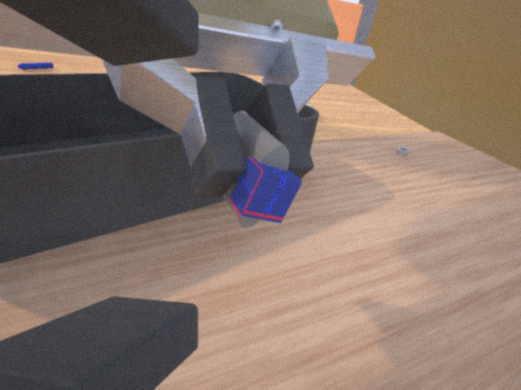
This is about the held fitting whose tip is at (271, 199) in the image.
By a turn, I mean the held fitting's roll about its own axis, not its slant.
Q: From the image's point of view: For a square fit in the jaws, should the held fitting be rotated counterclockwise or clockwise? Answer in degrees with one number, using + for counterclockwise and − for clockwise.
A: 15
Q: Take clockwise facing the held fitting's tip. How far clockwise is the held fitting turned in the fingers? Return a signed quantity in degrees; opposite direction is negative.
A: 15
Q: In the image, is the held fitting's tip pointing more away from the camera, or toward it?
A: Toward
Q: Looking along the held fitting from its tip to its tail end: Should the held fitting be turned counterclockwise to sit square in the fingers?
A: Yes
